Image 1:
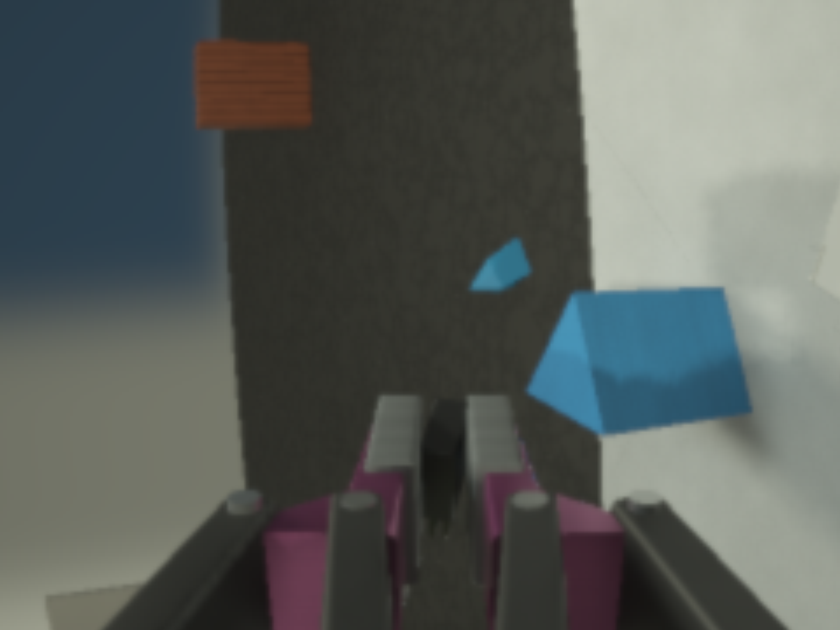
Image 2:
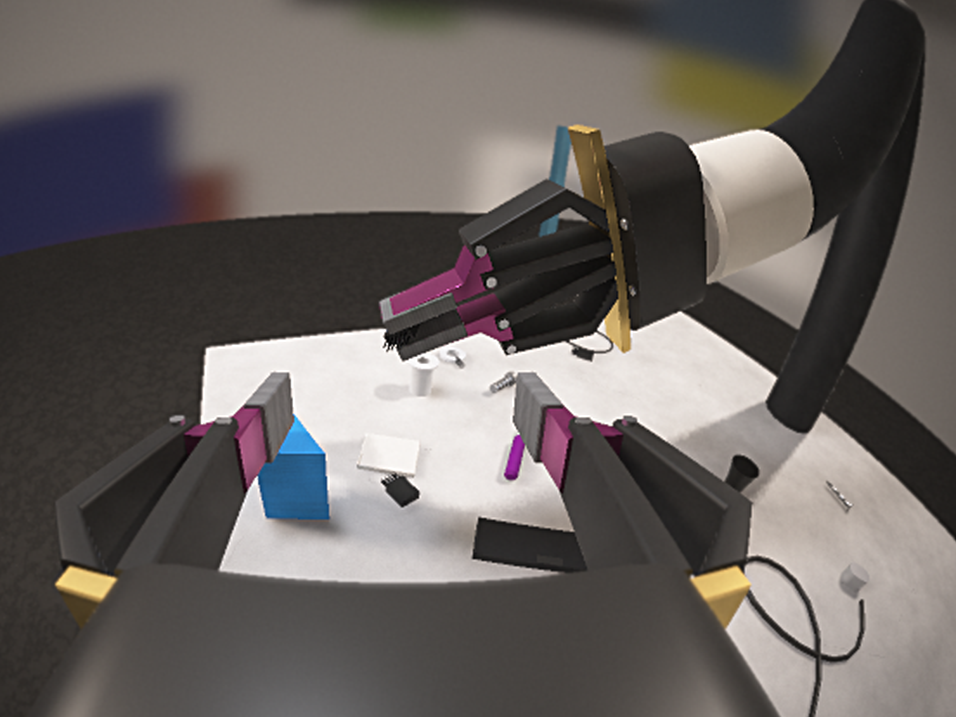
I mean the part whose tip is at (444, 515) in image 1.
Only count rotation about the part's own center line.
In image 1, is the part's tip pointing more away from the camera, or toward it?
Away

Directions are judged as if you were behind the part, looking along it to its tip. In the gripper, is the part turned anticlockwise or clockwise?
Clockwise
